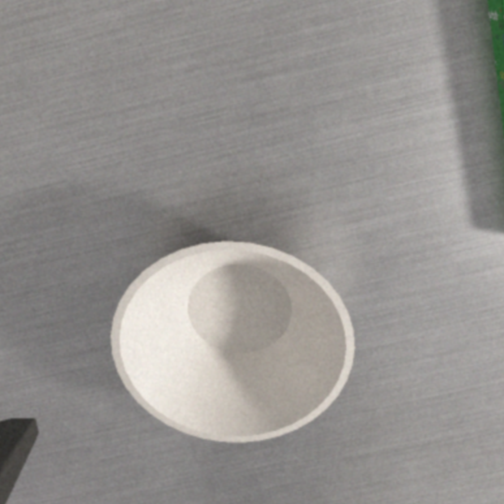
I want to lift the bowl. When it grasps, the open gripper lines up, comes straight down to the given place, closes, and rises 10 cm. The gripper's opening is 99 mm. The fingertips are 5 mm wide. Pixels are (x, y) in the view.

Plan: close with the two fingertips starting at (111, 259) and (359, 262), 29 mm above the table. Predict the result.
It slips out as the fingers close.
